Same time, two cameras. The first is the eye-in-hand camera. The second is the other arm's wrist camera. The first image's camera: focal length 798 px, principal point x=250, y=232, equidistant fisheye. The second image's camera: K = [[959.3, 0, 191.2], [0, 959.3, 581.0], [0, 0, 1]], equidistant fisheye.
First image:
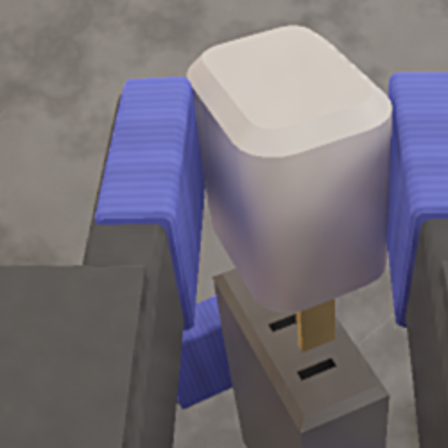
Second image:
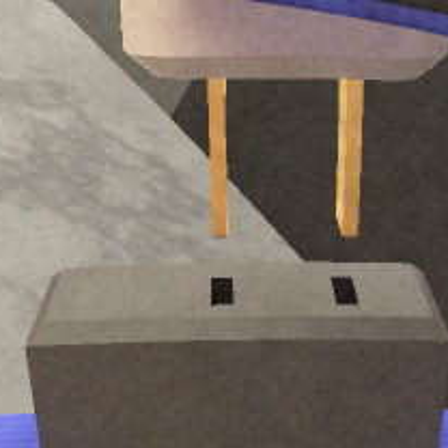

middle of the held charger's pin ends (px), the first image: x=301, y=319
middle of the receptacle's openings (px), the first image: x=301, y=344
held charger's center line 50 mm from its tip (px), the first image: x=283, y=78
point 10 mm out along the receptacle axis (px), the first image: x=298, y=308
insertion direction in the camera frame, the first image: [0.09, 0.73, 0.67]
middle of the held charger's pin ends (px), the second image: x=283, y=227
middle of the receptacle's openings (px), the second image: x=283, y=290
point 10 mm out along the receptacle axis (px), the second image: x=283, y=200
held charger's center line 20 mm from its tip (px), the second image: x=283, y=34
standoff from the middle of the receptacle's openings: 6.9 mm
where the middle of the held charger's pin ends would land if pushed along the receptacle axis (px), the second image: x=283, y=288
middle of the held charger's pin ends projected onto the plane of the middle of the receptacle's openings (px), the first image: x=303, y=344
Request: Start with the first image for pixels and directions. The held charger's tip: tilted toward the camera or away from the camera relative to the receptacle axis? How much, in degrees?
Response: 0 degrees
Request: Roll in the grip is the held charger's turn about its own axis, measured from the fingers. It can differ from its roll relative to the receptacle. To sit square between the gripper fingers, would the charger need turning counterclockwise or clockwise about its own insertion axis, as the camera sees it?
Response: Clockwise
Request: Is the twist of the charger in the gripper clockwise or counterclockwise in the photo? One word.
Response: counterclockwise
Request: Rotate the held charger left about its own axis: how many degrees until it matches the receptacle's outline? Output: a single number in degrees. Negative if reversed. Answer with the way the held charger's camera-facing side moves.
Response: 0
